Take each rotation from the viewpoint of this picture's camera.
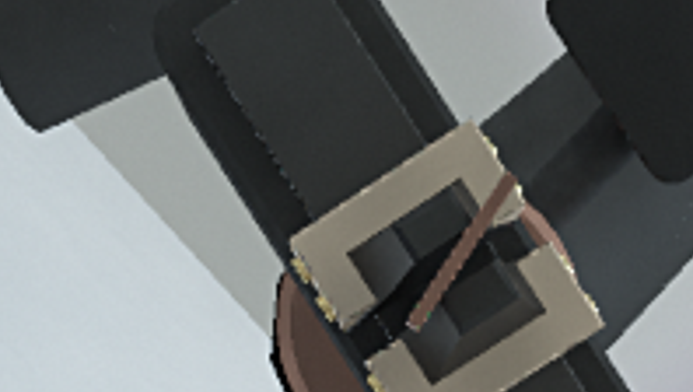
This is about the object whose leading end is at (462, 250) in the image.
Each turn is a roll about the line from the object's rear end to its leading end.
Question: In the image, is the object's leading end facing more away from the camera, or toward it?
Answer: toward
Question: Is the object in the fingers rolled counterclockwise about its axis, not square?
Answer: yes
